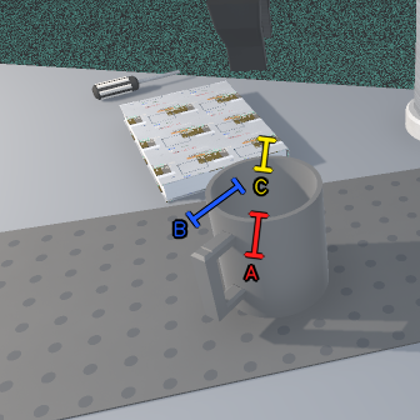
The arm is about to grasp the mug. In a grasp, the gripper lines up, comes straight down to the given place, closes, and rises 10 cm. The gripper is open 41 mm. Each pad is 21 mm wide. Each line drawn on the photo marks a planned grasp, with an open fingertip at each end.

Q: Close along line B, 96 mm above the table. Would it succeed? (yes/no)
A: no
